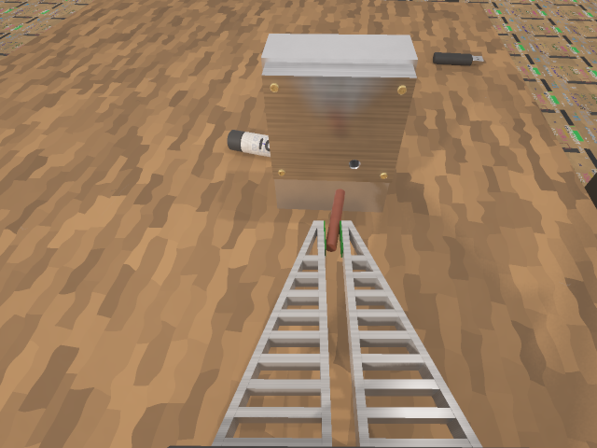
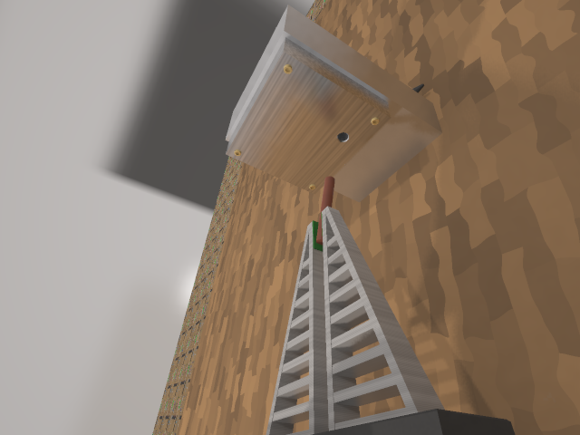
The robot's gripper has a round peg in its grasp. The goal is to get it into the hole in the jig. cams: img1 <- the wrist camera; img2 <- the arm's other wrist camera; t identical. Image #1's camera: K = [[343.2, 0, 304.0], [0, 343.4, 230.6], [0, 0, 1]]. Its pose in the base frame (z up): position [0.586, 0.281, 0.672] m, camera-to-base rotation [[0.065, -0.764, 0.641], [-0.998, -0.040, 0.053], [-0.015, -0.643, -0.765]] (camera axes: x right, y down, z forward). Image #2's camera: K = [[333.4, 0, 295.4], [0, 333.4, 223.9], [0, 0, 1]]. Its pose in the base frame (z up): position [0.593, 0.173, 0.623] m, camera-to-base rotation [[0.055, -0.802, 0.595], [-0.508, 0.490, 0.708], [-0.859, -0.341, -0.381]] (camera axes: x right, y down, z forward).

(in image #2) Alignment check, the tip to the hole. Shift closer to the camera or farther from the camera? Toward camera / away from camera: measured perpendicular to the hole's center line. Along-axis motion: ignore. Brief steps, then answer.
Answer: Image #2: tip at [330, 179], hole at [342, 137]
Image #1: tip at [340, 192], hole at [354, 164]
Let g be the gap along the axis, d the offset away from image #2's camera, and s the offset to the right in image #2
s ≈ -7.2 mm
In image #2 it looks 20.0 mm out along the axis: 0.63 g + 0.78 d + 0.02 s = 20.0
In image #1 it looks -7.7 mm across the axis (right is positive): -0.87 d + 0.5 s = -7.7
Solving: g = 26.1 mm, d = 4.7 mm
Final answer: Closer
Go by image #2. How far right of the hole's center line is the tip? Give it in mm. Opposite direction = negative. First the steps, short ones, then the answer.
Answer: Tip at [330, 179], hole at [342, 137]
Gap along the axis ≈ 26.3 mm
Pushed straight in, it lands at [329, 145]
Its miss has a component of 13.4 px left
Scale that way ≈ 1.85 px/mm
Offset = 13.4 / 1.85 = 7.2 mm
Final answer: -7.2
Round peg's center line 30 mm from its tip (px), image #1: [332, 236]
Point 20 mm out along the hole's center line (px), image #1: [355, 189]
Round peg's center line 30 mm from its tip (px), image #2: [323, 230]
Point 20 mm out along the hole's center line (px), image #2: [344, 163]
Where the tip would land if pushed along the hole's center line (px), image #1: [340, 159]
